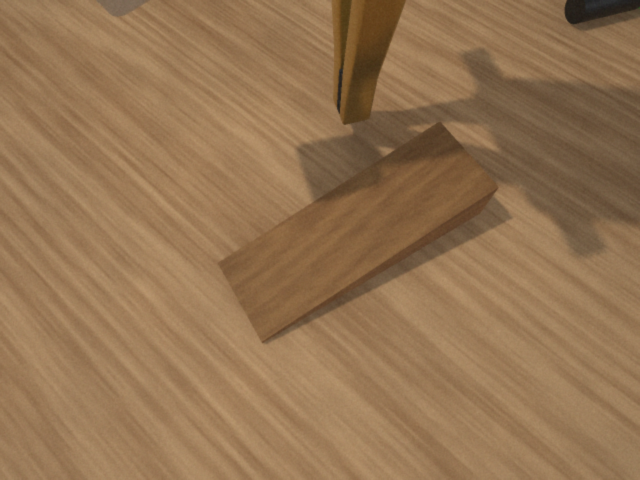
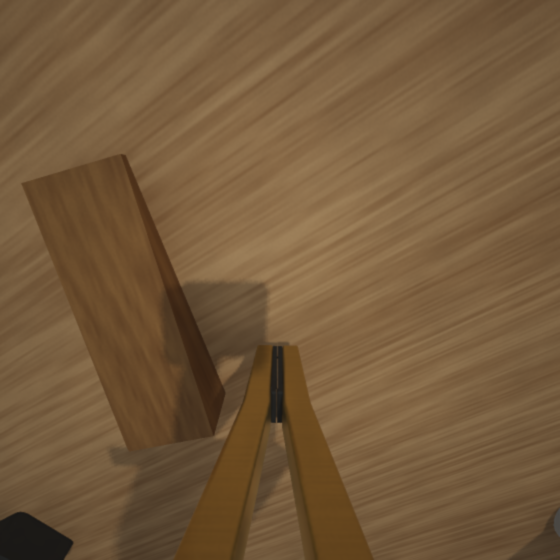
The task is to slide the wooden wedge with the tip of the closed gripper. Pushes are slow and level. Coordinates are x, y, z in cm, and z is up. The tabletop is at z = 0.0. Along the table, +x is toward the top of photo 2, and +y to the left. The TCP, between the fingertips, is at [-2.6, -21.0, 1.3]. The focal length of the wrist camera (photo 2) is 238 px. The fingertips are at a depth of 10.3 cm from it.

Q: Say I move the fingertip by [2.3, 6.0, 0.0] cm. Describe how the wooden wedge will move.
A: It slides, and turns counterclockwise by about 25° (seen from above).

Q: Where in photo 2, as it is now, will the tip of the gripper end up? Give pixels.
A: [127, 310]

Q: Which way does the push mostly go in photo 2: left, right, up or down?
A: left

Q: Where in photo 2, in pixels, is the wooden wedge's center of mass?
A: [148, 343]

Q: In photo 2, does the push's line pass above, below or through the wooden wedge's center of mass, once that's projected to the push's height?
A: Above it
